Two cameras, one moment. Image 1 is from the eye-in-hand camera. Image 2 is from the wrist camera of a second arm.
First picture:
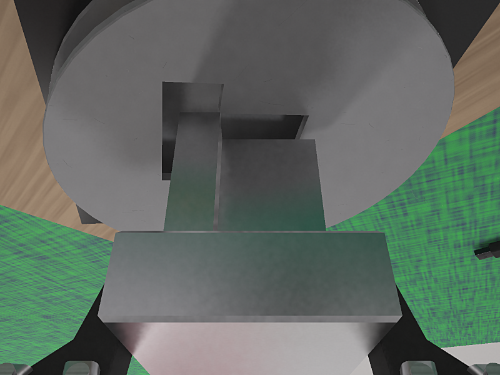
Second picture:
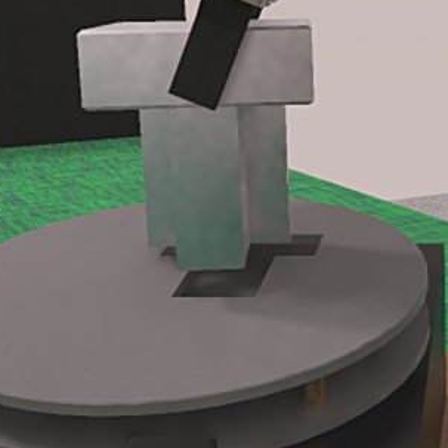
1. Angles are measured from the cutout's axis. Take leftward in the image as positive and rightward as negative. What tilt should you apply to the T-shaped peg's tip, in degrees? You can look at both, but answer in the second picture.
-2°
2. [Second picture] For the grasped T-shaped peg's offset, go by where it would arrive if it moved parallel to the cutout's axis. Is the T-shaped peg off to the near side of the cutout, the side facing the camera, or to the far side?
near
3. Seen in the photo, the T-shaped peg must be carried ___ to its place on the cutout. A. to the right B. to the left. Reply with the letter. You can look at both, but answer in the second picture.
A
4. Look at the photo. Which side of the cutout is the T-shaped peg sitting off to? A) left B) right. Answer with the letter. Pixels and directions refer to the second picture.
A
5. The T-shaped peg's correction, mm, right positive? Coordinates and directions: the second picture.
4.0 mm
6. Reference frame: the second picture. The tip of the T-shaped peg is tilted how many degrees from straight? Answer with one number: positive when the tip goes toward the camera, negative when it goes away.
+8°
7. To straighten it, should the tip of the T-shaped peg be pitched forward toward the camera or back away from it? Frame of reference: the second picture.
The tip should be pitched back away from the camera.
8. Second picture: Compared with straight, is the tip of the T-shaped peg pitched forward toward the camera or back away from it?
The tip is pitched forward toward the camera.
